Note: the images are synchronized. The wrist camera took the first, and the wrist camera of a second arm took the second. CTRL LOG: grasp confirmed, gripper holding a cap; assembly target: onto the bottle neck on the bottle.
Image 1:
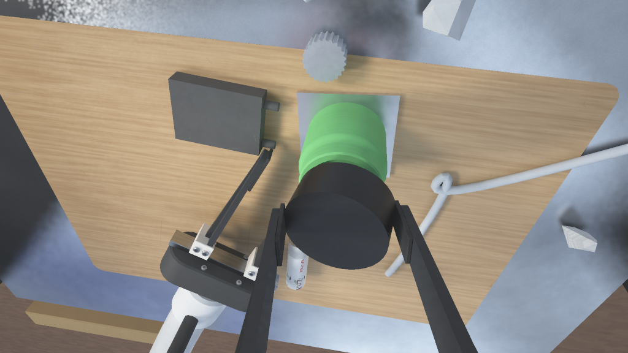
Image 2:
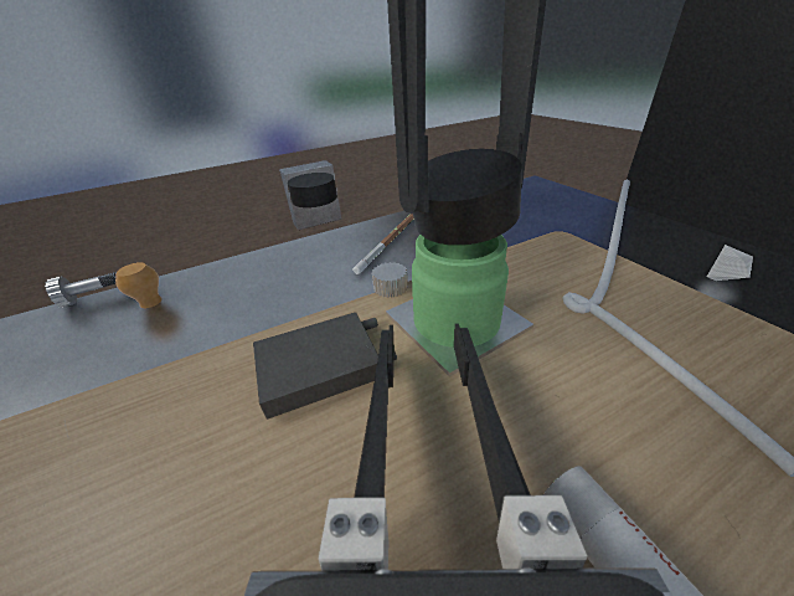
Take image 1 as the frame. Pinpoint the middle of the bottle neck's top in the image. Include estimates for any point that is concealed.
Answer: (340, 187)

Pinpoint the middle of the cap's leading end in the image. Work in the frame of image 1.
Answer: (345, 202)

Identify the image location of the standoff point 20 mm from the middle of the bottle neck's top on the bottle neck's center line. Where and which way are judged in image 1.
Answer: (337, 210)

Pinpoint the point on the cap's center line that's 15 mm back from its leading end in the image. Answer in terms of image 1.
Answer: (338, 220)

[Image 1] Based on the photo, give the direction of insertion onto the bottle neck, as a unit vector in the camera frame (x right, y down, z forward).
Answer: [0.14, -0.62, 0.77]

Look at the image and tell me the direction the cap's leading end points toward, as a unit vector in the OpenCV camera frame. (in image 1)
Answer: [0.32, -0.61, 0.73]

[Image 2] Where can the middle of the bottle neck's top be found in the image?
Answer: (460, 241)

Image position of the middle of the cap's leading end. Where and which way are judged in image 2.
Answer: (465, 215)

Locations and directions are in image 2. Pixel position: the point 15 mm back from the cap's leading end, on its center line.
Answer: (463, 190)

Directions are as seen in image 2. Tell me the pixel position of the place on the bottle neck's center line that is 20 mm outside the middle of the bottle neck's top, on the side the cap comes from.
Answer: (462, 208)

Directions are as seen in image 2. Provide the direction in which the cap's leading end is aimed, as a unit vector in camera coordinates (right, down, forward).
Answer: [0.21, 0.72, 0.67]

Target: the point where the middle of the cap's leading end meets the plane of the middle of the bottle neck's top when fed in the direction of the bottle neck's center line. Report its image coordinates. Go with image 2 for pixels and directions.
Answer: (464, 238)

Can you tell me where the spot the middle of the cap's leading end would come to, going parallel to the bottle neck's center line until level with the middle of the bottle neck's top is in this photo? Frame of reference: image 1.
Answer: (347, 186)

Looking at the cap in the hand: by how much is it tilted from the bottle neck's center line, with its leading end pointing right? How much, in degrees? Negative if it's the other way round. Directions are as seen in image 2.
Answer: +7

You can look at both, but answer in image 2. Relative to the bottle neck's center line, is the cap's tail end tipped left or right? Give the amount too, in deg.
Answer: Left, 7°

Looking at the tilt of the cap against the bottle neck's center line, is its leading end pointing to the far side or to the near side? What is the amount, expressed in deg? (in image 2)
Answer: Far side, 8°

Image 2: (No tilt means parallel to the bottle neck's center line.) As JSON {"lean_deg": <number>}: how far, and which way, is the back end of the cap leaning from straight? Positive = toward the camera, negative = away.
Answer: {"lean_deg": 8}

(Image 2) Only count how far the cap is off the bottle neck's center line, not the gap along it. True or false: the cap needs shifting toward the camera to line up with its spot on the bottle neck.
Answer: True

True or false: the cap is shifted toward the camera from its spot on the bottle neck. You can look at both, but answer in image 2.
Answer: False

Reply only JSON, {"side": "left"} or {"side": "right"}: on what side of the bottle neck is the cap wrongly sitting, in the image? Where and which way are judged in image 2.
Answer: {"side": "right"}

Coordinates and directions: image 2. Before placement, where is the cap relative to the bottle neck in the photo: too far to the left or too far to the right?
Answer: It's too far to the right.

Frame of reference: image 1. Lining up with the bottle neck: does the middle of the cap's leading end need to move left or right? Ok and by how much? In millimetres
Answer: Left, 4 mm
